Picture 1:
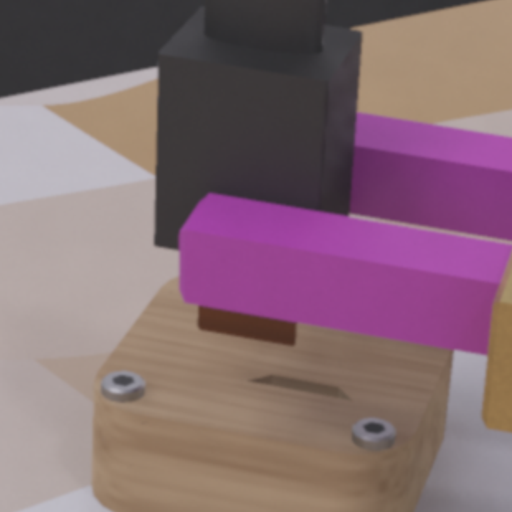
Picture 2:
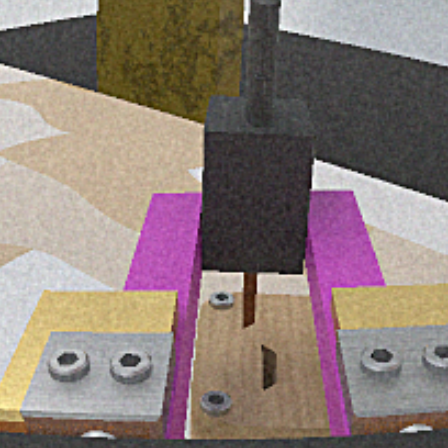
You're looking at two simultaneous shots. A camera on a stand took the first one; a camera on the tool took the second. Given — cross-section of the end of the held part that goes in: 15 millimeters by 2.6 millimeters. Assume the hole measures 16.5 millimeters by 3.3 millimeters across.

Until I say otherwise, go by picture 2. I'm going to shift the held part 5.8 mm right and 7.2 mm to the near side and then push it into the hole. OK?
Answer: Yes. It's already straight, so go ahead.
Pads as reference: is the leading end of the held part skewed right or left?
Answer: Left
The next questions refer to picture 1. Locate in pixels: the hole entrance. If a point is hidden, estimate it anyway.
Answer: (302, 385)
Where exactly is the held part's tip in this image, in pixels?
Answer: (248, 334)
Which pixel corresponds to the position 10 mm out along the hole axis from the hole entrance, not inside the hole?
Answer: (307, 327)
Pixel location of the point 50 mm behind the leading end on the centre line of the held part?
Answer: (264, 14)
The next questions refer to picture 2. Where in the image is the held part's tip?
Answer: (248, 310)
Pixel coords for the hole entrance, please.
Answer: (269, 367)
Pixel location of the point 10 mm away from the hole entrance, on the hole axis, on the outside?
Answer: (273, 331)
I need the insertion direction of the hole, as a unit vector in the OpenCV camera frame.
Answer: [-0.07, 0.91, 0.41]
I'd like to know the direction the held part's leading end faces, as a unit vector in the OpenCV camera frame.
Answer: [-0.05, 0.91, 0.41]
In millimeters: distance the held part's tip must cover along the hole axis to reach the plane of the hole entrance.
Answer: 9.9 mm
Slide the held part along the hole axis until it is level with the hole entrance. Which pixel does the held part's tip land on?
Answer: (246, 345)
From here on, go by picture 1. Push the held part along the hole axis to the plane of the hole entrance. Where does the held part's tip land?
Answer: (244, 392)
